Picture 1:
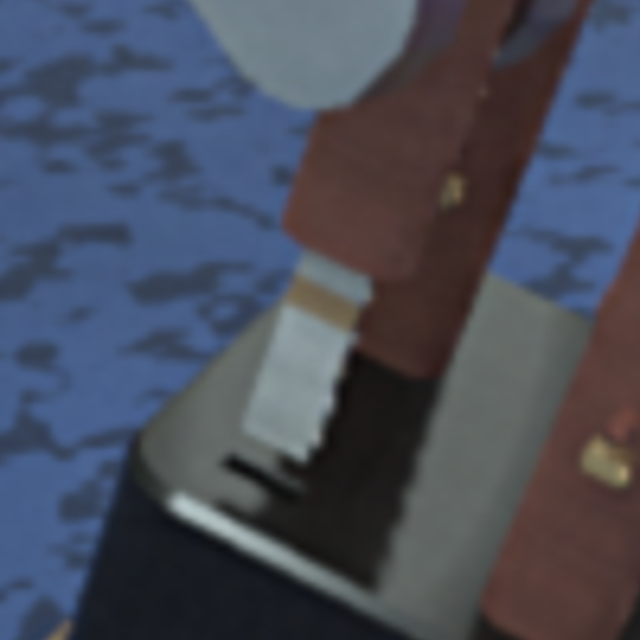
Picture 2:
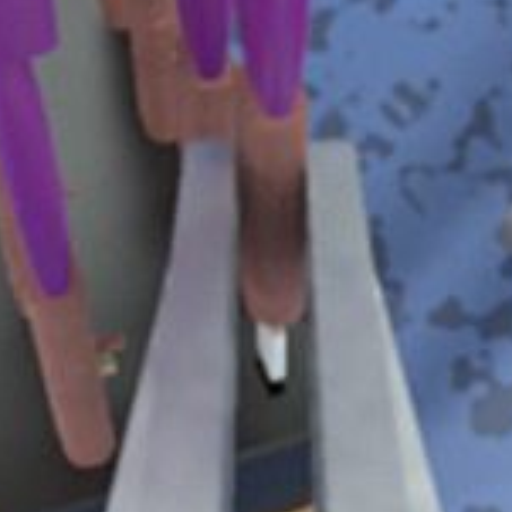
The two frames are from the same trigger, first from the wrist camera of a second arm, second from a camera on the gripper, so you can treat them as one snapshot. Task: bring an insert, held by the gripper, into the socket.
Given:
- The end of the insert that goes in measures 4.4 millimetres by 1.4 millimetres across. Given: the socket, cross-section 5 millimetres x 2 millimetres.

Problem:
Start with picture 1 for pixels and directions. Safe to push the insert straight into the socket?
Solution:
Yes. It's lined up and straight, so guide it straight in.

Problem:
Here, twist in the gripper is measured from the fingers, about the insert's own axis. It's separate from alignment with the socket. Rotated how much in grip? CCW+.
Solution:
+20°

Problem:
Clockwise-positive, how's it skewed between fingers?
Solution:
-20°

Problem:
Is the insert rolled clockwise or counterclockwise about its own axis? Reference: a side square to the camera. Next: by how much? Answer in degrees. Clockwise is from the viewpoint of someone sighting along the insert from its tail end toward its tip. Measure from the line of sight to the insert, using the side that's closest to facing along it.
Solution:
Can't tell exactly from this view: somewhere between 30° clockwise and 8° counterclockwise. I'd look again from closer, or from another side.
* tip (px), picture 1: [276, 440]
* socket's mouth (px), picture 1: [263, 477]
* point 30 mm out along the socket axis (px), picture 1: [416, 50]
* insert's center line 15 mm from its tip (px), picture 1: [351, 234]
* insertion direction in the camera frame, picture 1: [-0.24, 0.80, 0.54]
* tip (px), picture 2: [271, 362]
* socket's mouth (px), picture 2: [271, 375]
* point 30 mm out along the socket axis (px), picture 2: [270, 221]
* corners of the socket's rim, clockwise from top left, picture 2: [255, 359], [272, 354], [287, 391], [270, 396]
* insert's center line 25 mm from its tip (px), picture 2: [270, 234]
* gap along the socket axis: 2.8 mm
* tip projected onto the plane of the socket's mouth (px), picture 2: [271, 375]
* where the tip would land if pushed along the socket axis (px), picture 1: [263, 477]

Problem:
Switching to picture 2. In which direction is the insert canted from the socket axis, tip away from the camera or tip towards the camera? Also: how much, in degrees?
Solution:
0°
